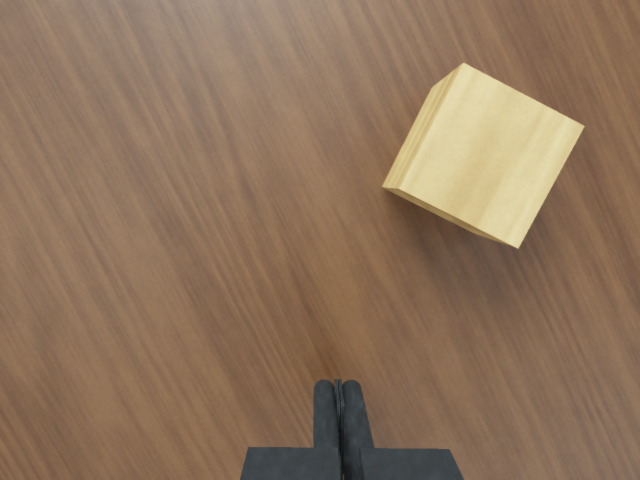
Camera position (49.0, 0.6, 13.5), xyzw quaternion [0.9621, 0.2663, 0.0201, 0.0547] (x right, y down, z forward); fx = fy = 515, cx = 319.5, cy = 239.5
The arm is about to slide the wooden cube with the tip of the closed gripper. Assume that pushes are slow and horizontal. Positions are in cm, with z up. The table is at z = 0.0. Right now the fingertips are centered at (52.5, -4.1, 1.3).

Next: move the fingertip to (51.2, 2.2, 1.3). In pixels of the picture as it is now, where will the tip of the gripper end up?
(430, 168)

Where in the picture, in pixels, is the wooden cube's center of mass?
(470, 160)

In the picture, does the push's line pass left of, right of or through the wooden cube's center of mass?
Left of it

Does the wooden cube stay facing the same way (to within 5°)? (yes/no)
no

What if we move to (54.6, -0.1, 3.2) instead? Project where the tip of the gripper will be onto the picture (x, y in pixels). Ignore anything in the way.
(527, 348)
